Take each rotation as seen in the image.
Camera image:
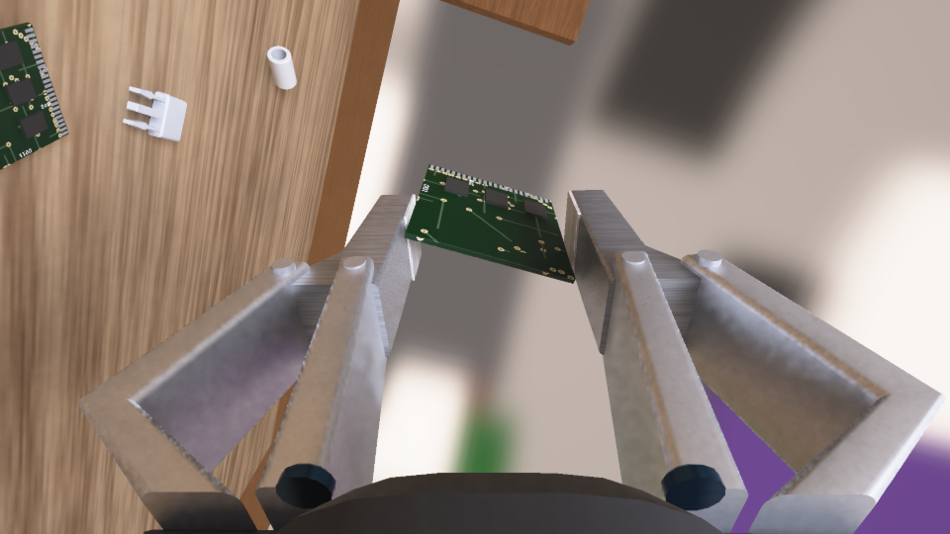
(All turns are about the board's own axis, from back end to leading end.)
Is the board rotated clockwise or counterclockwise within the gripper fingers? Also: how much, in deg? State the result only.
Clockwise, 19°
